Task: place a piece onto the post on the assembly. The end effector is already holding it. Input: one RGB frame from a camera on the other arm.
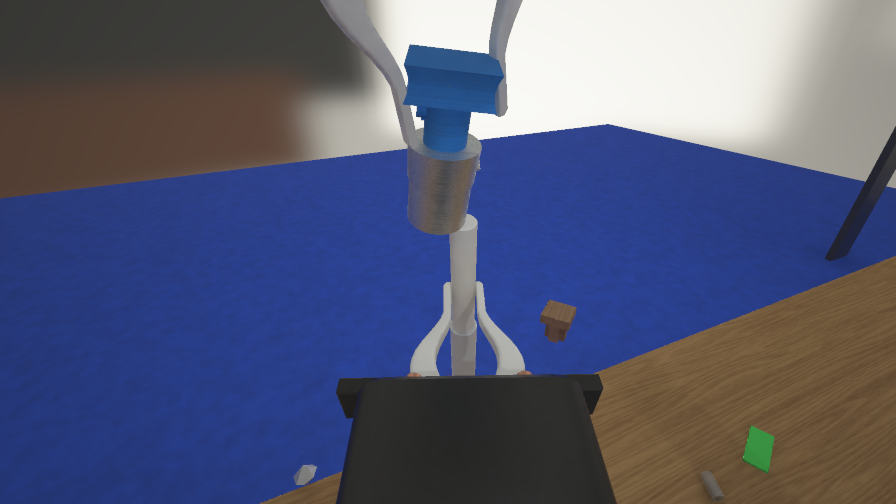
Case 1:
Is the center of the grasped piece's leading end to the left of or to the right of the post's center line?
left

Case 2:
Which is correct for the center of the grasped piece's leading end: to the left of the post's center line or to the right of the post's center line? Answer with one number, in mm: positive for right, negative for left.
-10.0

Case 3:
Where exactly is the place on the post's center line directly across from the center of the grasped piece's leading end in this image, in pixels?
(463, 216)

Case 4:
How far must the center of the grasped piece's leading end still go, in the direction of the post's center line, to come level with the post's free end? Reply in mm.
1.6 mm

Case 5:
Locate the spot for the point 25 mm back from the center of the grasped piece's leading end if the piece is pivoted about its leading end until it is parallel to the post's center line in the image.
(432, 155)

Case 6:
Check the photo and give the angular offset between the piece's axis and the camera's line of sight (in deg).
53

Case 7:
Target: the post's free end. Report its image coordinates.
(463, 220)

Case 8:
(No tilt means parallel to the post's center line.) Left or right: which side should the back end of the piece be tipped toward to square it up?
Left

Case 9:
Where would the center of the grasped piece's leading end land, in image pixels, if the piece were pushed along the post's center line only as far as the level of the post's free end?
(436, 220)

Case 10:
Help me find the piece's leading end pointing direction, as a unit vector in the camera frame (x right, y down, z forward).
[-0.11, 0.74, 0.66]

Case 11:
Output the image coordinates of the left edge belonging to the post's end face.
(451, 220)

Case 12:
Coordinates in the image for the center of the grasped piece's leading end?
(436, 216)

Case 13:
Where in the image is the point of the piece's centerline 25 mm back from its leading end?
(443, 156)
